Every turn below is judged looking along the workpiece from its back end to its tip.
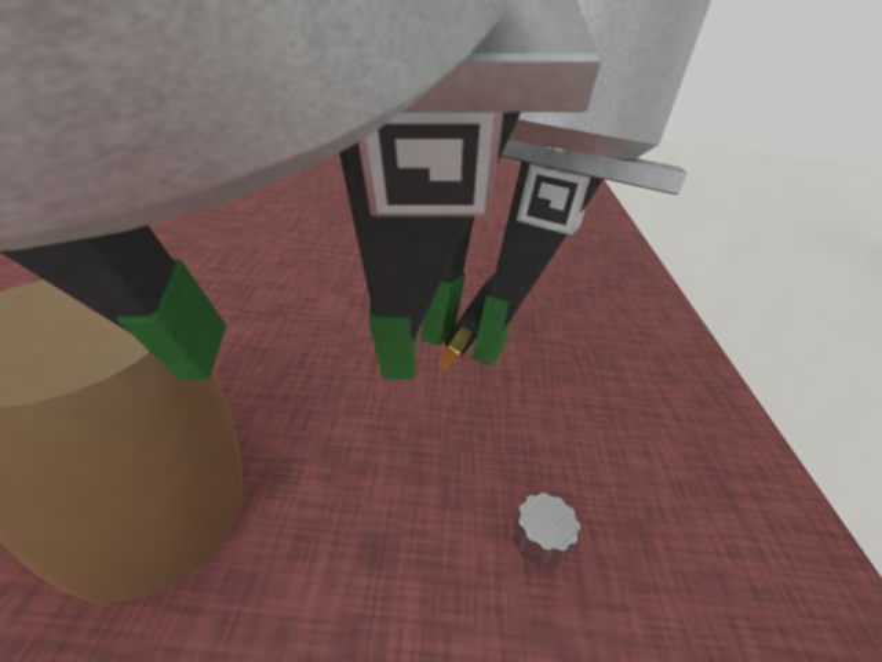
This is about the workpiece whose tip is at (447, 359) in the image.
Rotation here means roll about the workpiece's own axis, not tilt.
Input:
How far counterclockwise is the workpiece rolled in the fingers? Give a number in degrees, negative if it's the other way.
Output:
+21.0

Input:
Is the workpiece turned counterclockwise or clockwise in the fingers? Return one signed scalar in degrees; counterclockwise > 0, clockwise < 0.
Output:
+21.0

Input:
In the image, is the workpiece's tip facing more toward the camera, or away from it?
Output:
toward
